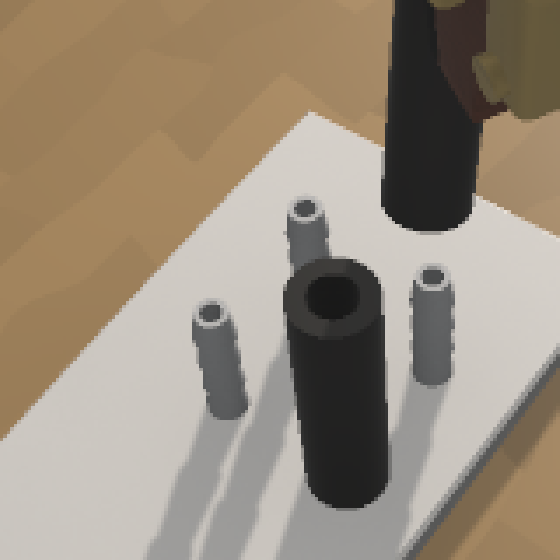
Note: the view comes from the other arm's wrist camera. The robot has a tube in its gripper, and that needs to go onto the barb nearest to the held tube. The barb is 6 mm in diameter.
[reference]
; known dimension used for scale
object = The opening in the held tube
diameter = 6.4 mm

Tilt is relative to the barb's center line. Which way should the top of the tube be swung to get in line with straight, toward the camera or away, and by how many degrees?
Toward the camera, 8°
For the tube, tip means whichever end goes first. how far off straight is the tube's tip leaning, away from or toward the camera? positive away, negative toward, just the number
-8°
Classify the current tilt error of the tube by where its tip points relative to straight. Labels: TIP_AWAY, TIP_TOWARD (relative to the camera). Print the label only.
TIP_TOWARD
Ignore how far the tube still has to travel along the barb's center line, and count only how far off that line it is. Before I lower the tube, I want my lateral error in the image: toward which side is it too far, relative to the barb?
The left.
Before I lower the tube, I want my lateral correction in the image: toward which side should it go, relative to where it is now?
The right.
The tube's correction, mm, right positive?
1 mm
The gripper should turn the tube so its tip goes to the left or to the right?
So the tip goes to the right.
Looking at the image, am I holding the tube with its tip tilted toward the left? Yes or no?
Yes
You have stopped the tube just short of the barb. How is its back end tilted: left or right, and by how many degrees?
Right, 4°
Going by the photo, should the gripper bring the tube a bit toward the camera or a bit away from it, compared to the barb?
A bit toward the camera, 2 mm.
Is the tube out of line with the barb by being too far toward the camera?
No
